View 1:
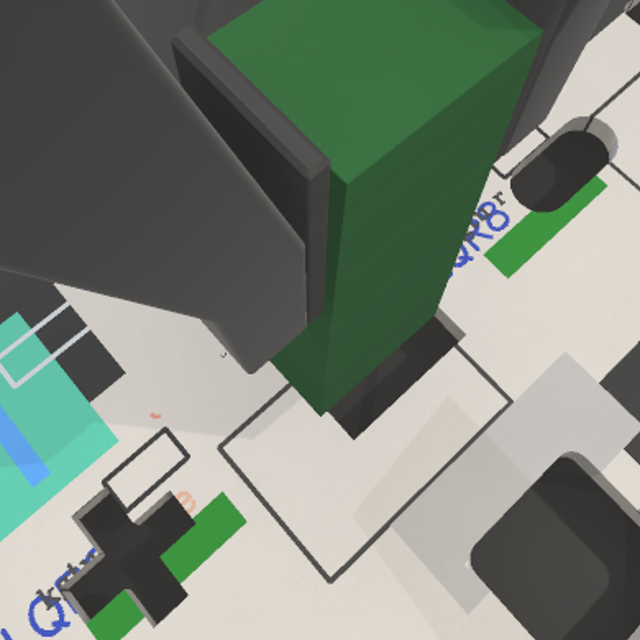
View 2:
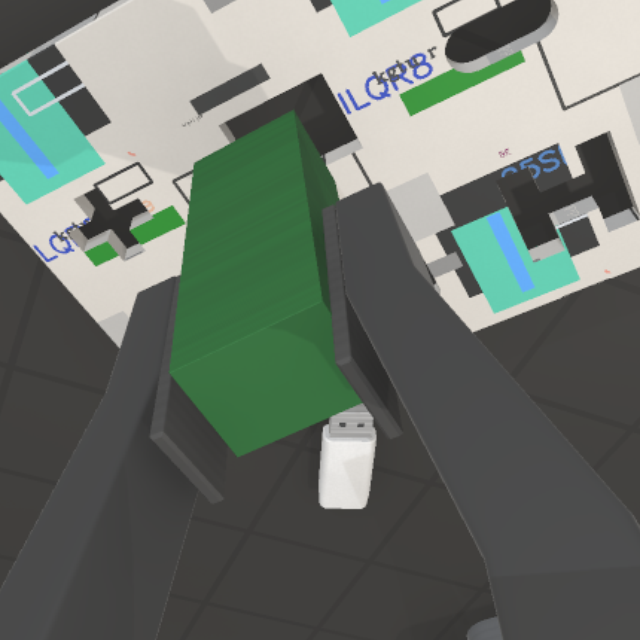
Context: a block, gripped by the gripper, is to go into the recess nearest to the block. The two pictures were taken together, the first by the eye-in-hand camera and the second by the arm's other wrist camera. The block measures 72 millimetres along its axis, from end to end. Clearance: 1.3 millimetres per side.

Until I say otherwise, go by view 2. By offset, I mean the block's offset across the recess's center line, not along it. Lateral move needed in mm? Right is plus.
6.1 mm

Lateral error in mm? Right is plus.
-6.1 mm

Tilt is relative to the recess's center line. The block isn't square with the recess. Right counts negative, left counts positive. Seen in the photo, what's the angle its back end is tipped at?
-2°

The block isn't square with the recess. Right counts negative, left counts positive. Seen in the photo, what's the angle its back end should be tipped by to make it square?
2°

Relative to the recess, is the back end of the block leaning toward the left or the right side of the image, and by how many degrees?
Toward the right side, 2 degrees

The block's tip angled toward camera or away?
away
